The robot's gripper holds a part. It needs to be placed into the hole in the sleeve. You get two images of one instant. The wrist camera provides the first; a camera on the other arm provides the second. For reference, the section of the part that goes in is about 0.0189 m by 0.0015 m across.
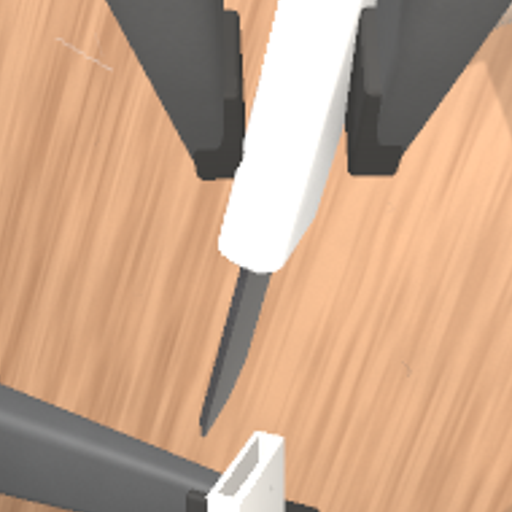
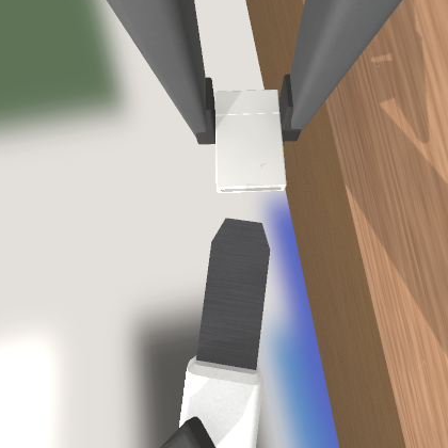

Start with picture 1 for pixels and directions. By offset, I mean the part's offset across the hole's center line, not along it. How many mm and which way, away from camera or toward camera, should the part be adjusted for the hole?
0.7 mm away from the camera.
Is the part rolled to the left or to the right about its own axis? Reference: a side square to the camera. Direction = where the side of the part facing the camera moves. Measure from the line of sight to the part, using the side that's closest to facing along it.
left
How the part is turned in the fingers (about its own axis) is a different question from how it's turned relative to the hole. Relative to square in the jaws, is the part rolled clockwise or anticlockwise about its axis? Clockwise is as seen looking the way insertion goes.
clockwise
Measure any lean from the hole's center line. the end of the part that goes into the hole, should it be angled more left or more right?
right
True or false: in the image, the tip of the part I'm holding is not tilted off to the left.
False
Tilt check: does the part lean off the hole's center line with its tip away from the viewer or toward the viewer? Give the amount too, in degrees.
away, 17°
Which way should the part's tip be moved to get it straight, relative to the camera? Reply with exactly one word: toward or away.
toward
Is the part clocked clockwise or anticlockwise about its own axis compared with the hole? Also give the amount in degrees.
anticlockwise, 2°
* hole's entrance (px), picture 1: [247, 464]
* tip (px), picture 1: [215, 416]
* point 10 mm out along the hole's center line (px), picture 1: [246, 420]
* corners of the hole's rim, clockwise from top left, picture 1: [258, 434], [275, 438], [234, 498], [216, 493]
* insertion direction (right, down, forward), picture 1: [0.01, 0.95, 0.30]
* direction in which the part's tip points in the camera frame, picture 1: [-0.22, 0.81, 0.54]
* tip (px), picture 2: [243, 220]
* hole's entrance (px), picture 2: [251, 189]
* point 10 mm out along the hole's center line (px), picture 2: [252, 218]
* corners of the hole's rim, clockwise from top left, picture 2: [220, 189], [282, 187], [280, 189], [221, 192]
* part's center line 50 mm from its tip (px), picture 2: [223, 383]
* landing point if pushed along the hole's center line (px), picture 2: [242, 185]
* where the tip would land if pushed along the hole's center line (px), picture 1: [217, 468]
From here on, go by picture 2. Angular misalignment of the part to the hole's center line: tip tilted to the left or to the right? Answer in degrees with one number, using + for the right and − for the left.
10
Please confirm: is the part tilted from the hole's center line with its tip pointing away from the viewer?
no
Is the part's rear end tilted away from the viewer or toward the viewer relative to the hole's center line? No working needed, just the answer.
away
